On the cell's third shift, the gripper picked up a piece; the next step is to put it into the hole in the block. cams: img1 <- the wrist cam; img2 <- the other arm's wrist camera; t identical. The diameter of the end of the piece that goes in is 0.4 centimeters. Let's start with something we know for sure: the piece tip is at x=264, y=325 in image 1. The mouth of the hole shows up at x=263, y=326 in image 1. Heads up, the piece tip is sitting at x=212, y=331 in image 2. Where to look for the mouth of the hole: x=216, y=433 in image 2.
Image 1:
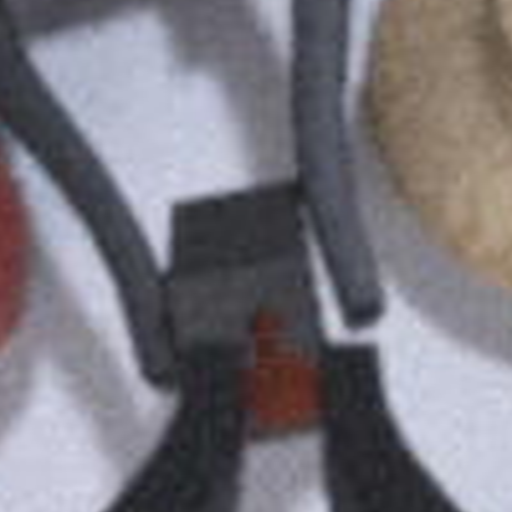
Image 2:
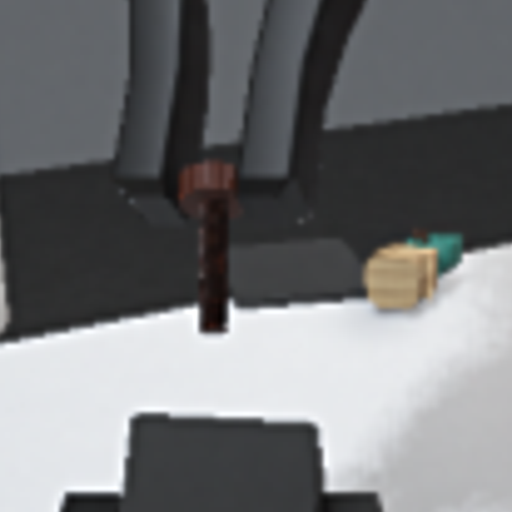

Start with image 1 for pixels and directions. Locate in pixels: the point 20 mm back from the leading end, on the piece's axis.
x=282, y=392
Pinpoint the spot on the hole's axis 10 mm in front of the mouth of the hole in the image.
x=266, y=356
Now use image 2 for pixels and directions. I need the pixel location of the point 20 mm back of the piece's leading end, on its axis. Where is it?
x=215, y=190
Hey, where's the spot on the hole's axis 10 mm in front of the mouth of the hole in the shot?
x=222, y=360
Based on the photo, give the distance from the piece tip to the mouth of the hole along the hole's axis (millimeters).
11.9 mm
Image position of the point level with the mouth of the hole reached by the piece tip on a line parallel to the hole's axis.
x=204, y=421
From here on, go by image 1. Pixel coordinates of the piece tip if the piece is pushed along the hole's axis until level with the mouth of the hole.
x=261, y=291
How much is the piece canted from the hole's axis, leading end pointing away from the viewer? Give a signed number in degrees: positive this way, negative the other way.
0
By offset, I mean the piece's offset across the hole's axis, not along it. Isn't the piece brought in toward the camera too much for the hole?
Yes
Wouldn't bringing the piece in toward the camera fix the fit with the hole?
No
